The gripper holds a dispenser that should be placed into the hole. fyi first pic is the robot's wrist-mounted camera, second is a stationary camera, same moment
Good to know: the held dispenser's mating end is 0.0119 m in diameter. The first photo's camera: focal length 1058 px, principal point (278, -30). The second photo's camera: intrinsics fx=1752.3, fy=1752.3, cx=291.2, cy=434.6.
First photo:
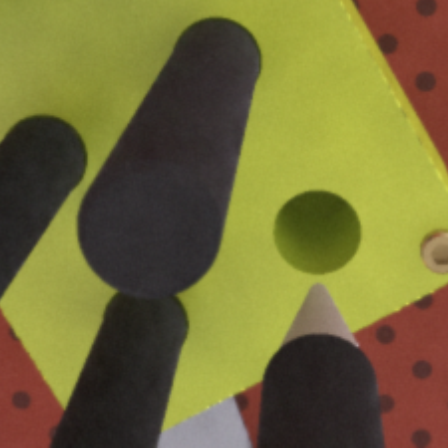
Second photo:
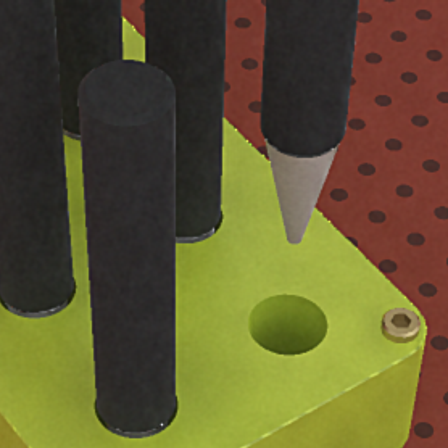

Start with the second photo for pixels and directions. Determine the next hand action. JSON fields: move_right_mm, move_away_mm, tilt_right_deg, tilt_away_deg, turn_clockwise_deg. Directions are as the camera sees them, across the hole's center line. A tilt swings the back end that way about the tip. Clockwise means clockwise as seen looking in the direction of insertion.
{"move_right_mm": 0.0, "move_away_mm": -0.1, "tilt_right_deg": 0, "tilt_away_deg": 0, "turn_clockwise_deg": 0}
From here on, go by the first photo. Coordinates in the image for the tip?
(318, 291)
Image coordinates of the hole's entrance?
(317, 232)
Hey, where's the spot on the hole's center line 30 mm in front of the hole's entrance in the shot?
(318, 323)
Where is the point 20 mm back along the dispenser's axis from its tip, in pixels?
(319, 367)
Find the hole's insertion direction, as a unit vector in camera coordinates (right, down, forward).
[0.03, -0.13, 0.99]
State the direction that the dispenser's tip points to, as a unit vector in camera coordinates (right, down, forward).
[0.03, -0.14, 0.99]
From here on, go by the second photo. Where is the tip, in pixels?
(294, 239)
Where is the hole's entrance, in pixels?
(287, 324)
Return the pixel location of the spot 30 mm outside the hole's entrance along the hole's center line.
(297, 198)
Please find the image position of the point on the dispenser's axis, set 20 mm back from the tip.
(301, 147)
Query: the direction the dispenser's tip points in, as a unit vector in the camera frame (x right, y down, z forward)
[-0.05, 0.60, 0.80]
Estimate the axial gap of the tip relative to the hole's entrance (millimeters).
20.9
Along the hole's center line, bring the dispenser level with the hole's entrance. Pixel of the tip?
(287, 324)
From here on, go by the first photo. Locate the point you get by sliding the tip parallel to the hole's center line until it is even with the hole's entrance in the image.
(317, 232)
